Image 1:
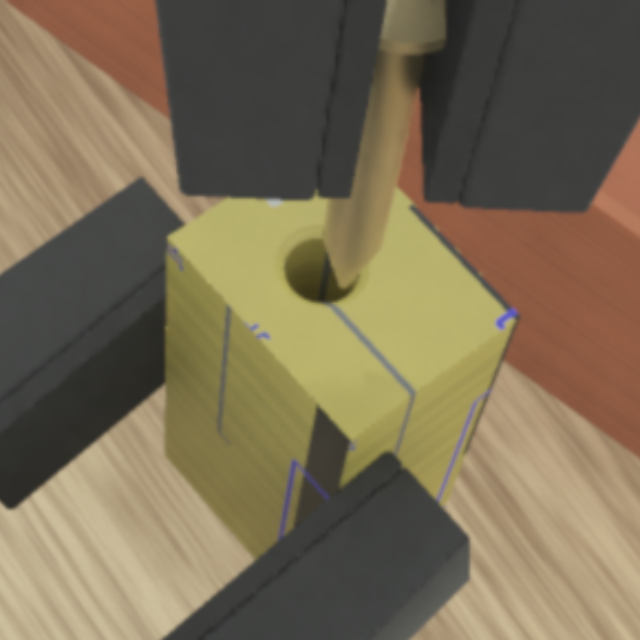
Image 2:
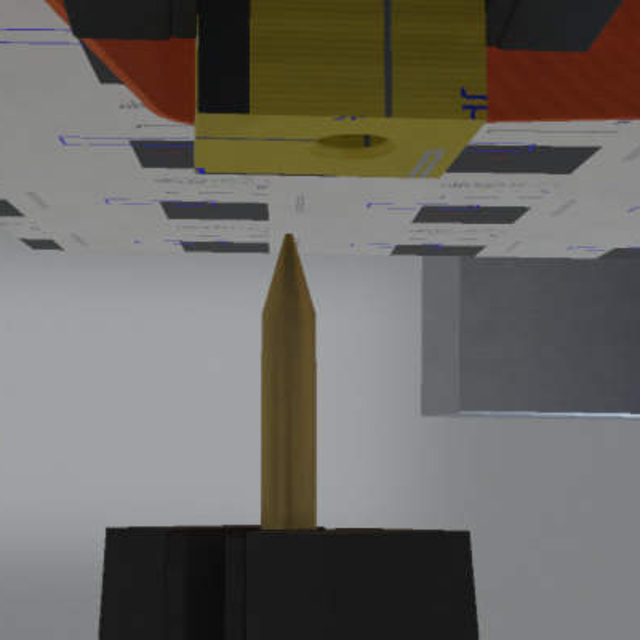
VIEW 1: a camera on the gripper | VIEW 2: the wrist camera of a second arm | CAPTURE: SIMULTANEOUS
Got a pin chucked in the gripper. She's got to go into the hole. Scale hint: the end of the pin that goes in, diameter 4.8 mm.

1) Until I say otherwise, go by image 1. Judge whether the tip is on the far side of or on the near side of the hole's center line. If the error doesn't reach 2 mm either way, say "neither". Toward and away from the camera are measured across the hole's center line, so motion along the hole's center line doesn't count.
near side

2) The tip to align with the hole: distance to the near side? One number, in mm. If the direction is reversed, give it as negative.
-7.3

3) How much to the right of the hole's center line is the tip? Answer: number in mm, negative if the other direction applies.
+2.0

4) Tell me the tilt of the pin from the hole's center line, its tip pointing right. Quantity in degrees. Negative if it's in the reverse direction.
0
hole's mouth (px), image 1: (322, 265)
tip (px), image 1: (343, 284)
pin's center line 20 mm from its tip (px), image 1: (373, 135)
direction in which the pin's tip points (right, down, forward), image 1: [-0.09, 0.34, 0.94]
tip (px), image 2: (288, 234)
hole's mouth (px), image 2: (351, 147)
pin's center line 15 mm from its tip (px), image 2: (288, 403)
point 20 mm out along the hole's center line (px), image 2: (353, 360)
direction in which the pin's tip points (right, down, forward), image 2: [0.00, -0.99, 0.13]
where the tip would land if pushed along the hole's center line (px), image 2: (288, 132)
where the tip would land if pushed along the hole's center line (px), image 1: (332, 341)

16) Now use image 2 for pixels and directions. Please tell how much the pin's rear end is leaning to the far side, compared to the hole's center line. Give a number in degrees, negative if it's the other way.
0
